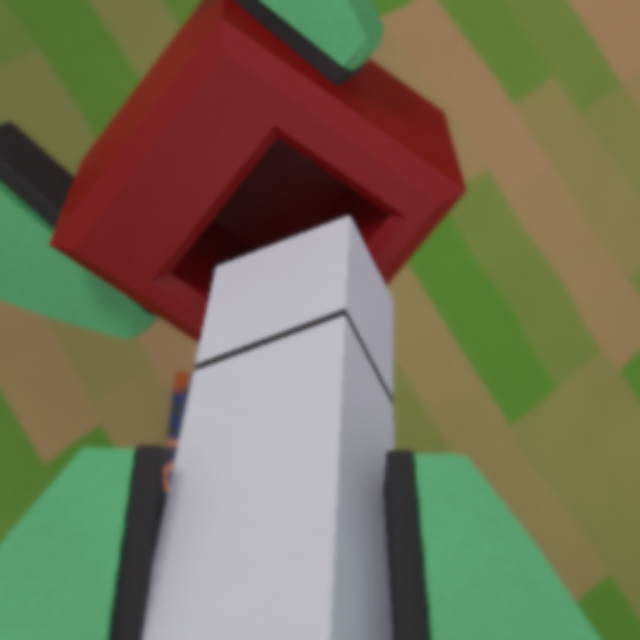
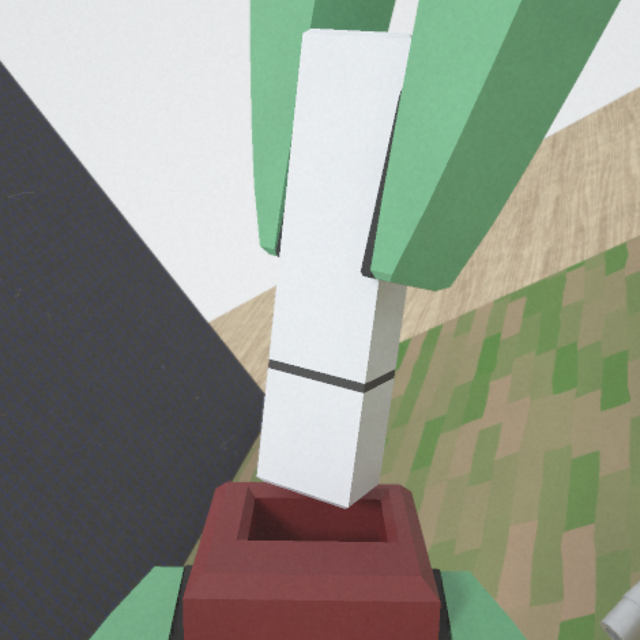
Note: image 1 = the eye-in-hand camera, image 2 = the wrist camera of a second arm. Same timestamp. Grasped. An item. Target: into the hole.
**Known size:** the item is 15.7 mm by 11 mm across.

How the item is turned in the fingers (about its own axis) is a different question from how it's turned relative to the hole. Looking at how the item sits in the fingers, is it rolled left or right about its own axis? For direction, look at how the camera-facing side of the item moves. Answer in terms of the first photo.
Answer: left
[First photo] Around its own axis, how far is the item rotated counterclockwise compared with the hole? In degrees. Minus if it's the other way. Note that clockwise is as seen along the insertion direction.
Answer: -28
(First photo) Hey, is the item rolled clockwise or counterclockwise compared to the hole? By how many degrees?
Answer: 28° clockwise
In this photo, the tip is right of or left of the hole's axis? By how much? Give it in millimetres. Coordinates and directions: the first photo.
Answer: 3 mm right
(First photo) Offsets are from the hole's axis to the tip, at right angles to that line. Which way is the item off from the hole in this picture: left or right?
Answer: right
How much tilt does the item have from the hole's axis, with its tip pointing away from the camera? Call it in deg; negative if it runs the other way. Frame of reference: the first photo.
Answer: -5
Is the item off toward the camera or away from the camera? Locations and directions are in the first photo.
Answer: away from the camera
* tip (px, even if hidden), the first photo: (304, 279)
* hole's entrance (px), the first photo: (279, 249)
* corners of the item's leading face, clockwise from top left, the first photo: (226, 266), (346, 220), (382, 291), (264, 335)
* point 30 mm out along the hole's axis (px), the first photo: (274, 400)
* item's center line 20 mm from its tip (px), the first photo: (293, 392)
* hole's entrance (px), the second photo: (318, 512)
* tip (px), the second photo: (318, 484)
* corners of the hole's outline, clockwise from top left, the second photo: (255, 489), (380, 491), (388, 537), (246, 535)
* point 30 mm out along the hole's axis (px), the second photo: (321, 319)
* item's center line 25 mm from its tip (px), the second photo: (337, 328)
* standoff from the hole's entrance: 3 mm
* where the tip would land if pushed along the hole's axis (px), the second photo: (317, 502)
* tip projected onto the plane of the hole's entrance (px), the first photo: (304, 266)
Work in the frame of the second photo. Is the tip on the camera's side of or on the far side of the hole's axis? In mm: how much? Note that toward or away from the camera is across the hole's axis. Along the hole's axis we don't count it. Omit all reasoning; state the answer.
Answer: 3 mm to the far side
